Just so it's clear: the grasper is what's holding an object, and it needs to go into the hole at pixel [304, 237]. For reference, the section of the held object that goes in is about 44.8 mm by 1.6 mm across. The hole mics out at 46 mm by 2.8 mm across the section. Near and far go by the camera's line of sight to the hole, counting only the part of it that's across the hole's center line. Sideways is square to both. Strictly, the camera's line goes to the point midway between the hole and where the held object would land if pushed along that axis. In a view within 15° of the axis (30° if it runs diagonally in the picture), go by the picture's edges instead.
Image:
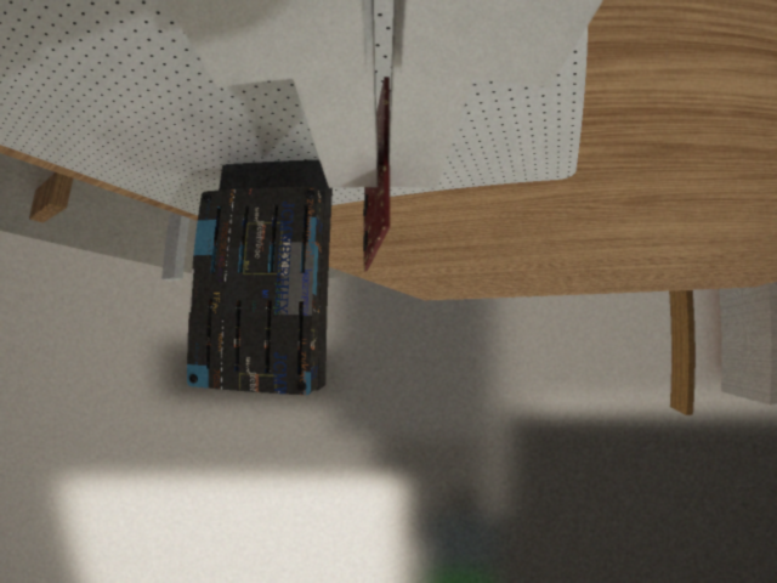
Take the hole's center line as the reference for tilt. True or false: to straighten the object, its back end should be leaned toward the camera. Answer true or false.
false
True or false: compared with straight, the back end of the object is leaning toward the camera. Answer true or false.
true
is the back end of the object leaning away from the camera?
no
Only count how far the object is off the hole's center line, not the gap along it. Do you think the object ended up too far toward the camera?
Yes
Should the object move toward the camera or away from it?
away
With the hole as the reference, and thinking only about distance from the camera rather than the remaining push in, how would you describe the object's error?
Closer to the camera than the target
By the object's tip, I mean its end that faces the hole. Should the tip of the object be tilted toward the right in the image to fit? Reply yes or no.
yes
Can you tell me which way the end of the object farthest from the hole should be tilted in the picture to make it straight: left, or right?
Left
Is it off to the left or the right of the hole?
right
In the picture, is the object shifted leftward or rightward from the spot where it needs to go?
It's shifted rightward.
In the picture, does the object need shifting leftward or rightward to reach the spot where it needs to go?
It needs shifting leftward.
